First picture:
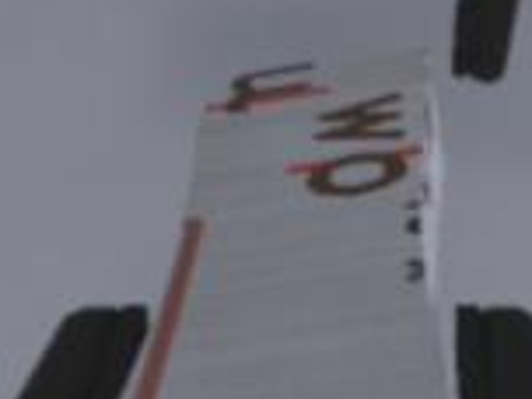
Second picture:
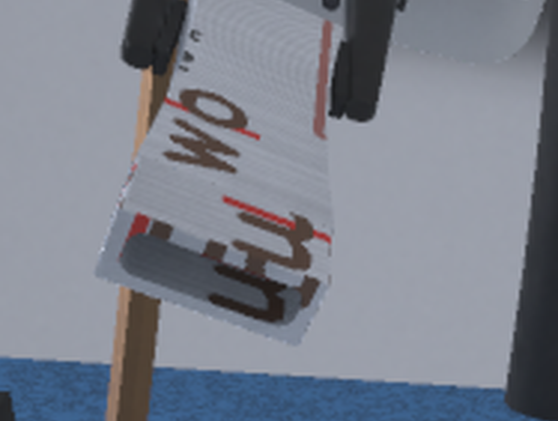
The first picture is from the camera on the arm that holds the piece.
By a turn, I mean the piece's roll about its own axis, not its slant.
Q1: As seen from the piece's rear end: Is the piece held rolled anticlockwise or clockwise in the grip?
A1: Anticlockwise
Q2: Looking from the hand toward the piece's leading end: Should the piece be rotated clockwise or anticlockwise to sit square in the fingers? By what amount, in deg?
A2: 10° clockwise
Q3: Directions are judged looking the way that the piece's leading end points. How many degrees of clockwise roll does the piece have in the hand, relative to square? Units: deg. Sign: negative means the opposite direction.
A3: -10
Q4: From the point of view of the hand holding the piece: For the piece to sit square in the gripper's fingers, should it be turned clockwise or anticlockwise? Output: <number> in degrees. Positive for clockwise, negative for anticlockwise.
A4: 10
